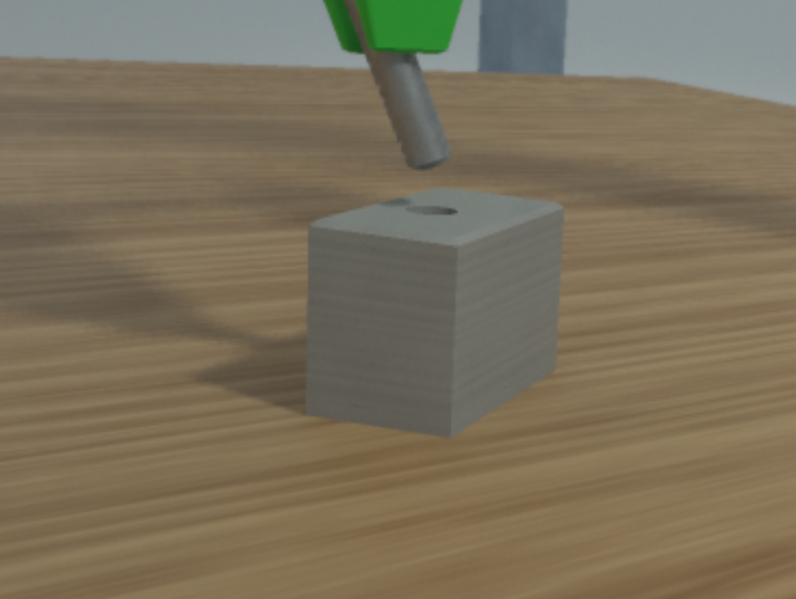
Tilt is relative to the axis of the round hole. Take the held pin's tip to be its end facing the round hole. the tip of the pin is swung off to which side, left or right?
right
